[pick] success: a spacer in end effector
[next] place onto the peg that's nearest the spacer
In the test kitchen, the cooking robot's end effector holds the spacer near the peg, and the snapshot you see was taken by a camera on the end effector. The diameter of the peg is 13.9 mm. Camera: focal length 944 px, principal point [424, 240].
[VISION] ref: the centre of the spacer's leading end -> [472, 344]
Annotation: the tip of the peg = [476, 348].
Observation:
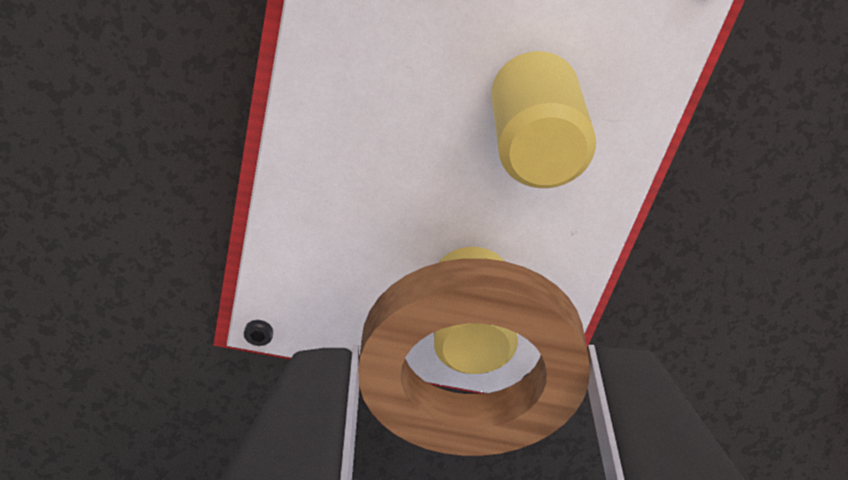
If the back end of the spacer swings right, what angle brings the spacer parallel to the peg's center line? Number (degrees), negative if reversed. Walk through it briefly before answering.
Leading end at [472, 344]
10 mm back along its center line: [474, 395]
If it were straight, that would be at [475, 393]
The difference has a component of 1.6 px left
At about 7.38 px/mm, that's 1.6 / 7.38 = 0.2 mm
Its back end leans asin(0.2 / 10) = 1° that way, so its leading end points right
Answer: 1
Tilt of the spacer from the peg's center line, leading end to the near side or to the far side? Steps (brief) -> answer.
Leading end at [472, 344]
10 mm back along its center line: [474, 395]
If it were straight, that would be at [475, 393]
The difference has a component of 1.6 px to the far side
At about 5.37 px/mm, that's 1.6 / 5.37 = 0.3 mm
Its back end leans asin(0.3 / 10) = 2° that way, so its leading end points to the near side
Answer: Near side
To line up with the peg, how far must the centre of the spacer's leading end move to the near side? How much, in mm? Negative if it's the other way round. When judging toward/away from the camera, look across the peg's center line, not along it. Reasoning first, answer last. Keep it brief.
Leading end at [472, 344], peg at [476, 348]
Gap along the axis ≈ 13.1 mm
Pushed straight on, it lands at [468, 289]
Its miss has a component of 59.9 px to the near side
Scale that way ≈ 4.85 px/mm
Offset = 59.9 / 4.85 = 12.4 mm
Answer: -12.4
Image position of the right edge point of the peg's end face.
[509, 346]
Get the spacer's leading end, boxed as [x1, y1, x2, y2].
[362, 257, 583, 420]
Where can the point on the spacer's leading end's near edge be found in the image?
[466, 257]
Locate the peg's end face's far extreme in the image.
[477, 373]
